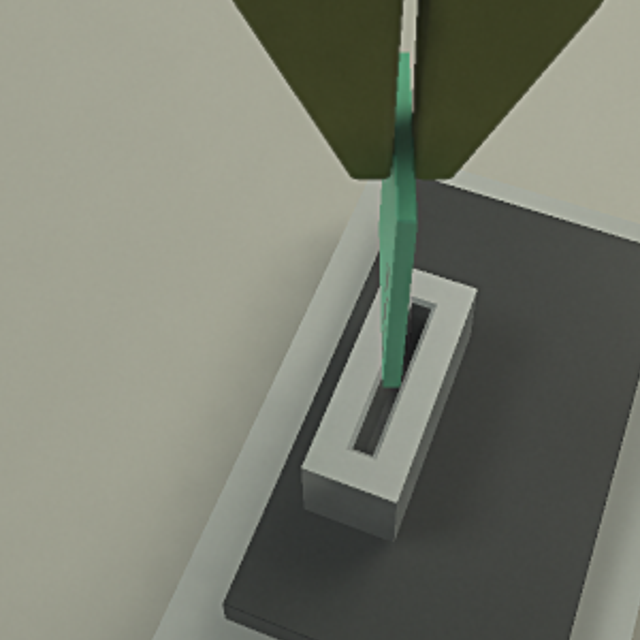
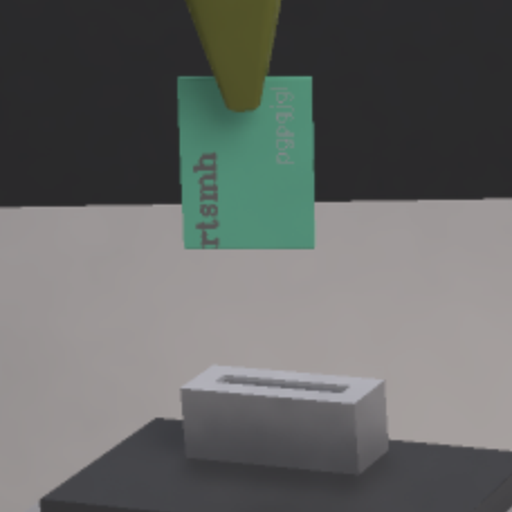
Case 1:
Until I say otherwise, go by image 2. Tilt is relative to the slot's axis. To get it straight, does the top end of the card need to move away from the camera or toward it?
Away
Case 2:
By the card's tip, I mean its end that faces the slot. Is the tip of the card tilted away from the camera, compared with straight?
Yes
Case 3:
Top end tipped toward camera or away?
toward
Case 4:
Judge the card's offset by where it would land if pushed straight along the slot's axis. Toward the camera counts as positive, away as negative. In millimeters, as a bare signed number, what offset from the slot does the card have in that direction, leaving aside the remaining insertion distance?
-1.9
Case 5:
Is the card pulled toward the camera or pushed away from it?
pushed
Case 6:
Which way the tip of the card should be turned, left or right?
It should be turned to the right.
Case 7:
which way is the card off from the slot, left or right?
left
